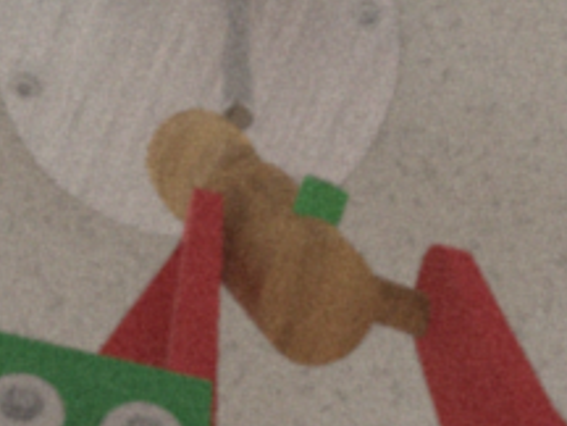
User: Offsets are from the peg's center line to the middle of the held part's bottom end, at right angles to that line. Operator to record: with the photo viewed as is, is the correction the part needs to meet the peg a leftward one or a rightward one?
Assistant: Rightward
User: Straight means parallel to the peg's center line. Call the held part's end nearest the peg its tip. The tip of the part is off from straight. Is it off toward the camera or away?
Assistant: away
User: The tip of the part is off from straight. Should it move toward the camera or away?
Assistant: toward
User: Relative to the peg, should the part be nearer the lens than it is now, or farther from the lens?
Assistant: Nearer
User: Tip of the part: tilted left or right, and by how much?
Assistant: Left by 16°
